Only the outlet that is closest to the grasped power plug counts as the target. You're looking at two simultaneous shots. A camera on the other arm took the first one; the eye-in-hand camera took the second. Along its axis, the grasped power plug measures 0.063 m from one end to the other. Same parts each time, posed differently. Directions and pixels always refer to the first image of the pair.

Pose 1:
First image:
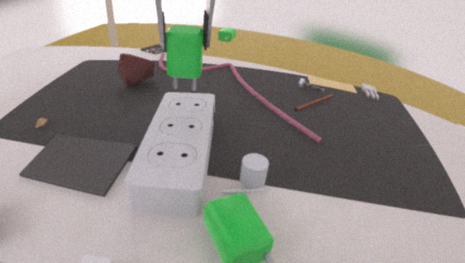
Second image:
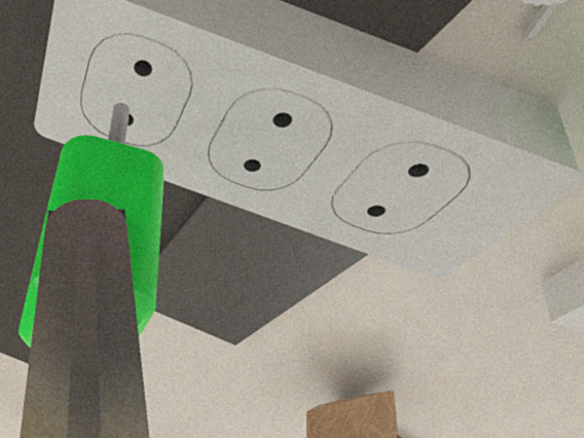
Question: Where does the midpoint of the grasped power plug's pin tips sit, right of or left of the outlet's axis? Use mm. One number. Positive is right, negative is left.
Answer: -2.2

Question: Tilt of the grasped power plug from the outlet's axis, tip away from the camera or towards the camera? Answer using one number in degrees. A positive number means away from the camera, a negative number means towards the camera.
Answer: +7.9

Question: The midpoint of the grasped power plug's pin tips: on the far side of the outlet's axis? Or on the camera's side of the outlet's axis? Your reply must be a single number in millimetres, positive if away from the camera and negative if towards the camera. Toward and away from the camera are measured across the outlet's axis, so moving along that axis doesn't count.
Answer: +2.2

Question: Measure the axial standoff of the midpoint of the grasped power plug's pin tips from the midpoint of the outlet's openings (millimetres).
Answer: 16.3

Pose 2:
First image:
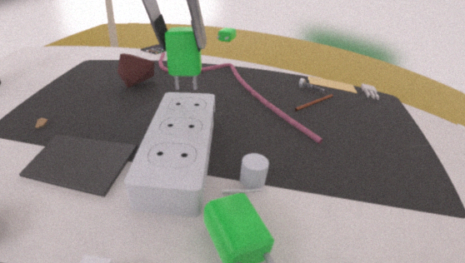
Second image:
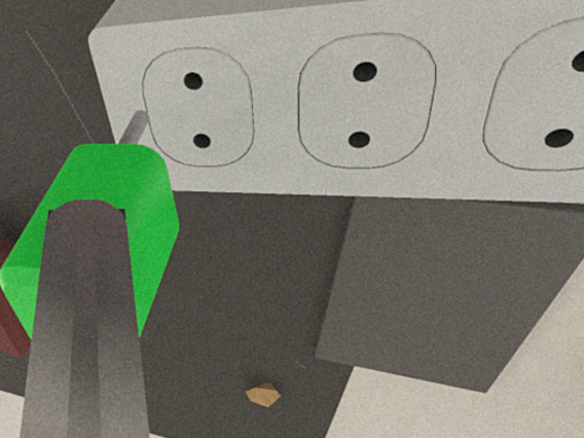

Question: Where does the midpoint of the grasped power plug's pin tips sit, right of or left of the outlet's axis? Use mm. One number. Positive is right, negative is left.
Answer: -0.7

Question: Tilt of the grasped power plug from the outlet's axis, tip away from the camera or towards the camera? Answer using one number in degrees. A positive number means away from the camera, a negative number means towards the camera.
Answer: -0.2

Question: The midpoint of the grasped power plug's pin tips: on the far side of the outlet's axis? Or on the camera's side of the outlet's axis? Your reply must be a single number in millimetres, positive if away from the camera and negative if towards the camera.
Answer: +11.5

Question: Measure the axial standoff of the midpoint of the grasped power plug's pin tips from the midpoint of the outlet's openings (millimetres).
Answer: 12.1

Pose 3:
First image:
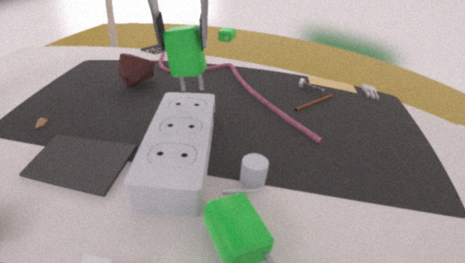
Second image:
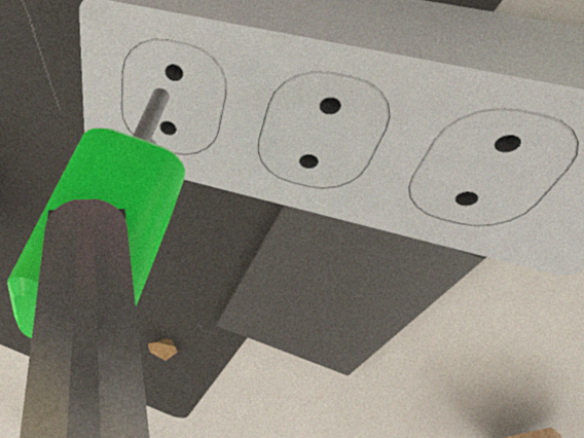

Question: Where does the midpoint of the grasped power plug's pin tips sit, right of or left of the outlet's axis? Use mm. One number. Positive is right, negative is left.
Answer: +5.8

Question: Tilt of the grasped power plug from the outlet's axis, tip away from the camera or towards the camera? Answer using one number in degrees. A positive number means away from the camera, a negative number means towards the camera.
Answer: -1.8

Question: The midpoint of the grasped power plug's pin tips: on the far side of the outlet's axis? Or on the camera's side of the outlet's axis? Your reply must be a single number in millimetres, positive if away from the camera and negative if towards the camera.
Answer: -1.0

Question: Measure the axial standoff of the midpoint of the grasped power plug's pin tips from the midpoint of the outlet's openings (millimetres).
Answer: 16.3

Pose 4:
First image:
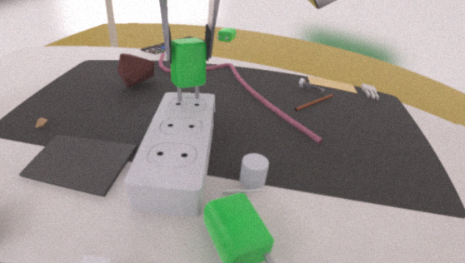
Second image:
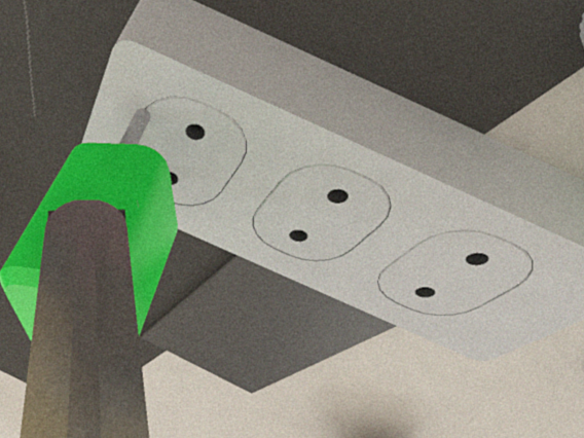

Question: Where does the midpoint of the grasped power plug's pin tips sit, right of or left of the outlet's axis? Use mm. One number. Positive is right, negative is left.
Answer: +1.1

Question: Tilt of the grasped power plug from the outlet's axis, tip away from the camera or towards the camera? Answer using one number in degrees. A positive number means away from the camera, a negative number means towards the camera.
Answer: -1.6

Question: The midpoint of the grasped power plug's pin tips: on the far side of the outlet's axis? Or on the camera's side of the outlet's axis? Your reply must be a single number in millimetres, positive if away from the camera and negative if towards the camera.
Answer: +9.7

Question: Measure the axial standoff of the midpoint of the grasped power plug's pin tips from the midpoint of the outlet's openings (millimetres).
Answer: 0.5

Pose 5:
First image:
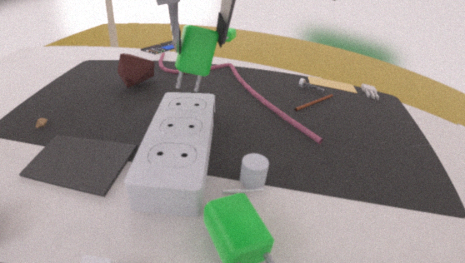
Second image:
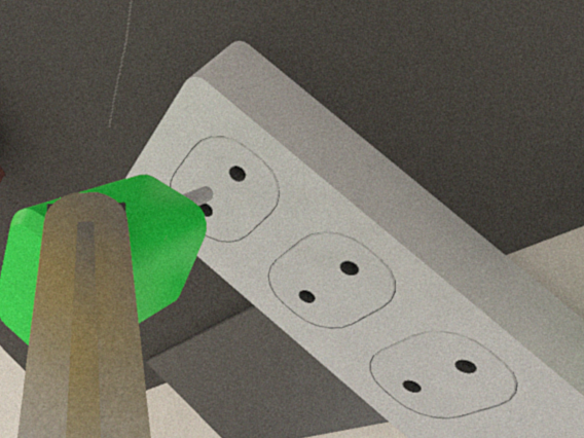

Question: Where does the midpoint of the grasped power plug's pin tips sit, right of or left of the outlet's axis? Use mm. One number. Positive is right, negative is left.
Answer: -0.1

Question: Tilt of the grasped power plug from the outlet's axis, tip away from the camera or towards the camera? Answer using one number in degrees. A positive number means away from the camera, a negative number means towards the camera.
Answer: -12.0

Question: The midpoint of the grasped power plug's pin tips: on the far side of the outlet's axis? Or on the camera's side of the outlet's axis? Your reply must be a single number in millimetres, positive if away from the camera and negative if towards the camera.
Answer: 0.0

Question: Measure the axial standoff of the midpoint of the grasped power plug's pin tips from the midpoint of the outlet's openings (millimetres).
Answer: 16.3
